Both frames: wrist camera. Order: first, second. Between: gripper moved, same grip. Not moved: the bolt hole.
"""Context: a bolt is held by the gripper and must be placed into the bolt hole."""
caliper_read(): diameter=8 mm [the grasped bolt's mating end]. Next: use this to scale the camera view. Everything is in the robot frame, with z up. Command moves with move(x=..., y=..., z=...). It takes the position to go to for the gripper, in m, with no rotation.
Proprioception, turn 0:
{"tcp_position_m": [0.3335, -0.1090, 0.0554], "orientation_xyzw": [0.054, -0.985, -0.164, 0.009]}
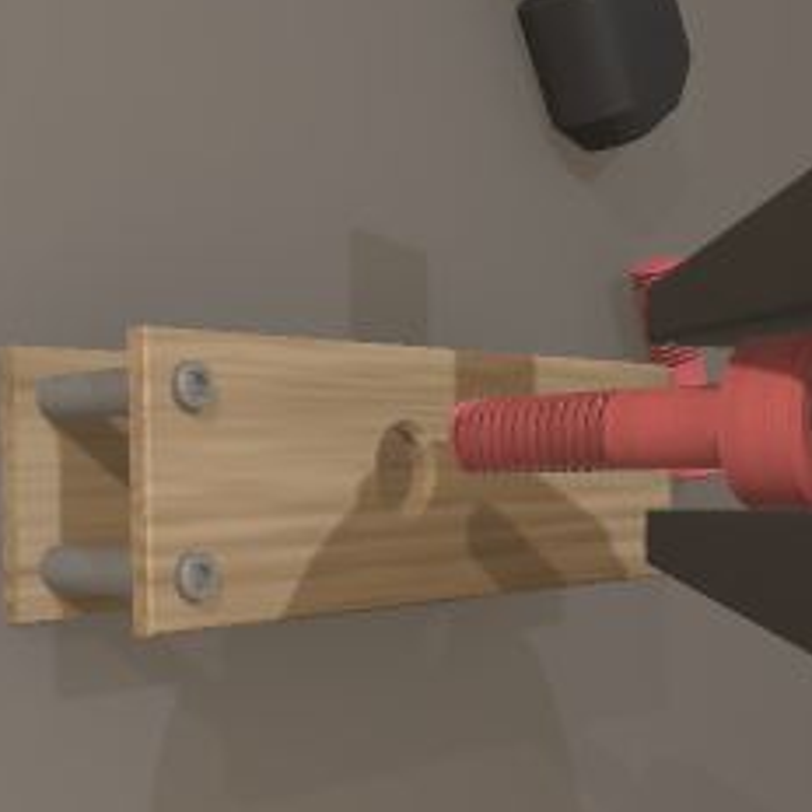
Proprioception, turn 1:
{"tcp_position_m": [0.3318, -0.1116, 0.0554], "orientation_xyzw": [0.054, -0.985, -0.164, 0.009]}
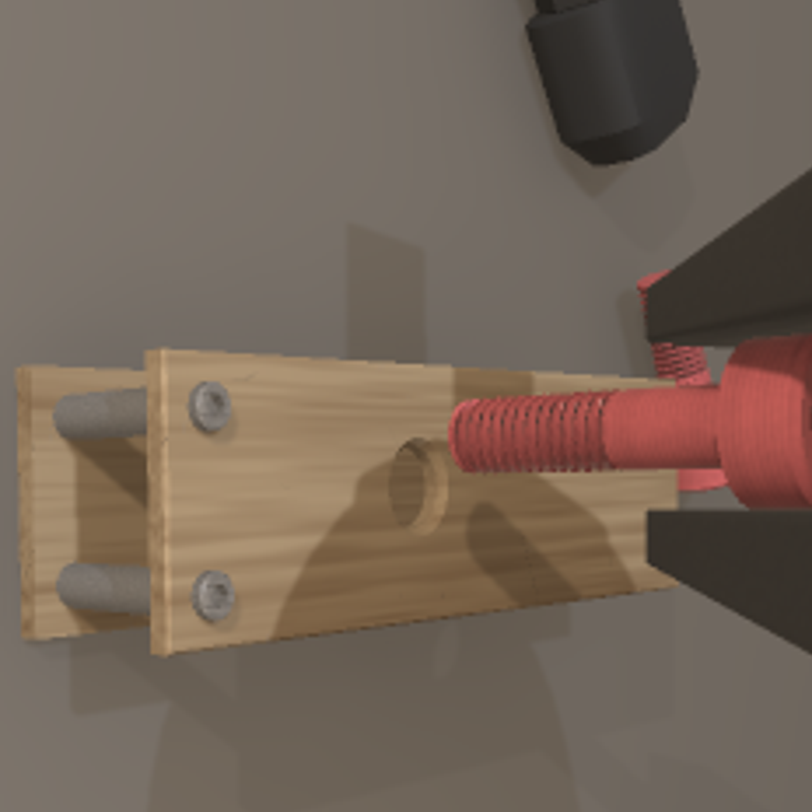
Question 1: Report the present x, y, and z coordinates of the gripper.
[0.3318, -0.1116, 0.0554]
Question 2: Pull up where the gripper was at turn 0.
[0.3335, -0.1090, 0.0554]
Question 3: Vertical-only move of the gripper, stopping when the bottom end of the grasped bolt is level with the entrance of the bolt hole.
move(x=0.3318, y=-0.1116, z=0.0458)
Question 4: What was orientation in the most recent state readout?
[0.054, -0.985, -0.164, 0.009]
